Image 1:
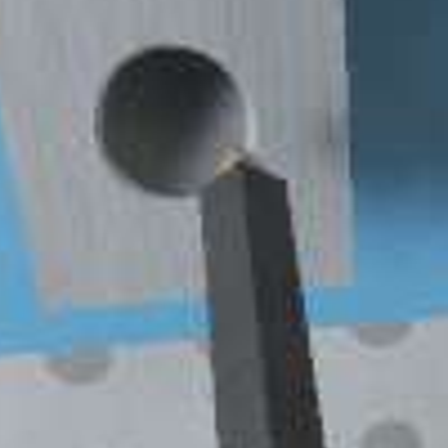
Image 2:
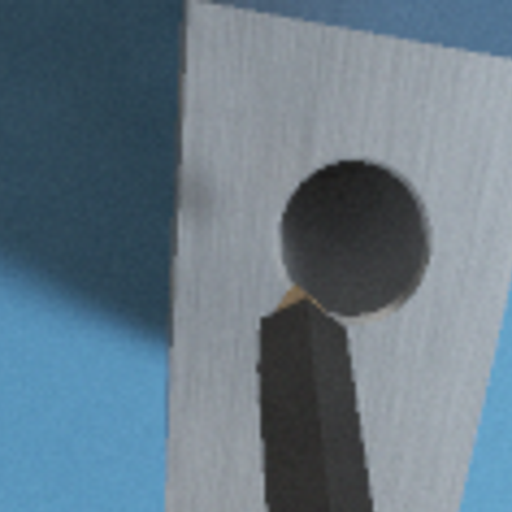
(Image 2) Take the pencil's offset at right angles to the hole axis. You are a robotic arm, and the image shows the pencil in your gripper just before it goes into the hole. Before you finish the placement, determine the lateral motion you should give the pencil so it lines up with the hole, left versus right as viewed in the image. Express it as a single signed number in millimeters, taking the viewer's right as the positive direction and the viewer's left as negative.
+6.5 mm
